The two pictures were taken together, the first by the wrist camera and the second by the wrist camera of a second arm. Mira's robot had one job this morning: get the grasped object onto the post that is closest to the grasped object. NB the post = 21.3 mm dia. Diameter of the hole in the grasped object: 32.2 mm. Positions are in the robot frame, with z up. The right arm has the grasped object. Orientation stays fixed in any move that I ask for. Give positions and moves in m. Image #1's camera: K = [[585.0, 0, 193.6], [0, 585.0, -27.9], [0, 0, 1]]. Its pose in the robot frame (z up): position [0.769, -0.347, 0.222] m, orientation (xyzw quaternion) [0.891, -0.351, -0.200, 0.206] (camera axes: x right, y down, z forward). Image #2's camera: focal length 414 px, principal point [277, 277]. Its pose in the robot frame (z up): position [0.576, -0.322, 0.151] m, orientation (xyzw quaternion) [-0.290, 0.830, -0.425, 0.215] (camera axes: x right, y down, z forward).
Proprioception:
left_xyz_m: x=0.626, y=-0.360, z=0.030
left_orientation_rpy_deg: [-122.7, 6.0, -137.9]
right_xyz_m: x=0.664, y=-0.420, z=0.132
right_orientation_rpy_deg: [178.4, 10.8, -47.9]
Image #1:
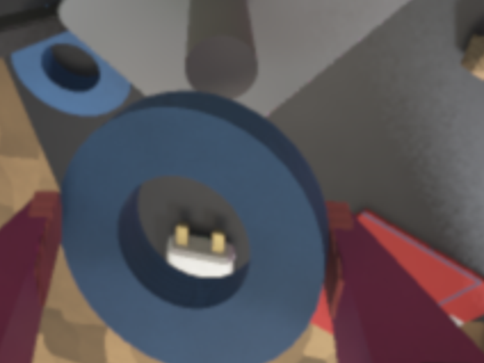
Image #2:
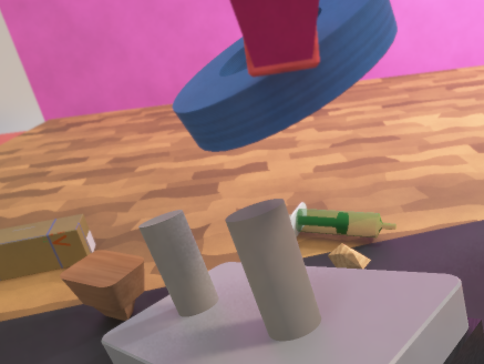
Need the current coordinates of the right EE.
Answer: x=0.664, y=-0.420, z=0.132
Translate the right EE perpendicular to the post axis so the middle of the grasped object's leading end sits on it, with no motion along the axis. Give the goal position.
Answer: x=0.684, y=-0.409, z=0.126
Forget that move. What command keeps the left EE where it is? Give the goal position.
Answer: x=0.626, y=-0.360, z=0.030
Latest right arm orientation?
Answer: [178.4, 10.8, -47.9]
